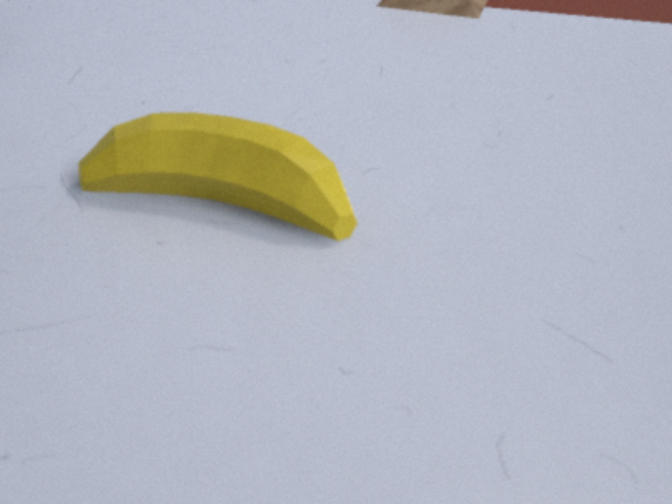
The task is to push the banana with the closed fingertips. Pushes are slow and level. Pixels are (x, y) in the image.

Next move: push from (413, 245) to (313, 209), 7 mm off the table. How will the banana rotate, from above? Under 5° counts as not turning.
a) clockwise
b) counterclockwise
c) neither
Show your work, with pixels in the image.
In the image, it goes mostly left.
The center of mass is at (220, 165). Projected to the push's height, it's at (220, 176).
The push's line passes through the center of mass.
Pushing left, through the center of mass, slides it with almost no turn.
Answer: c
